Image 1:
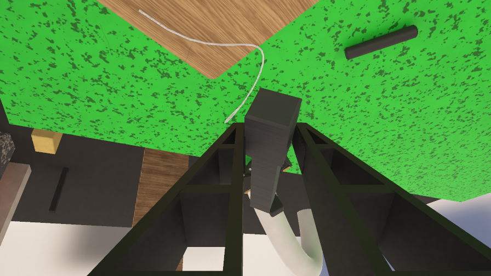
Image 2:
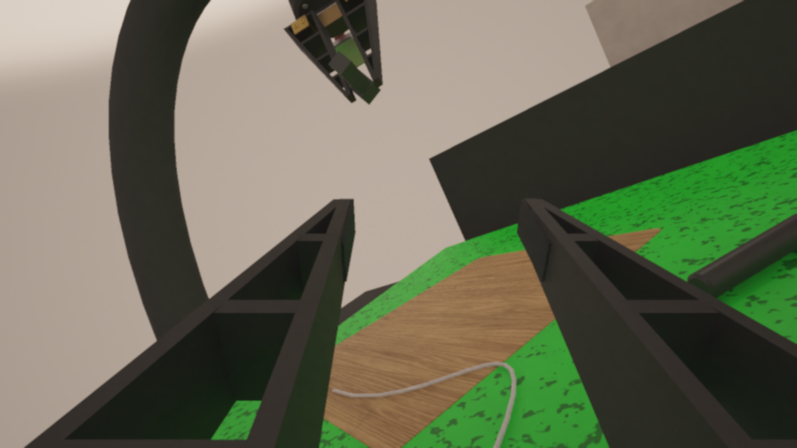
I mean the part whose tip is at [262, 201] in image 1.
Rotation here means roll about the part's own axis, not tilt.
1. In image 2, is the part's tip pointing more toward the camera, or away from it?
toward

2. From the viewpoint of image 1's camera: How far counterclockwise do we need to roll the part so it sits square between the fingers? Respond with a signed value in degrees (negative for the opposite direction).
+22

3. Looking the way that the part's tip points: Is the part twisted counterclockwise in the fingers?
no

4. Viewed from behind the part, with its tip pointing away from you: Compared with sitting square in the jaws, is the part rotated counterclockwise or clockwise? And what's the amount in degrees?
clockwise, 22°

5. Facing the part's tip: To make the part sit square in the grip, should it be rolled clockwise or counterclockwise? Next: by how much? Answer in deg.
clockwise, 22°
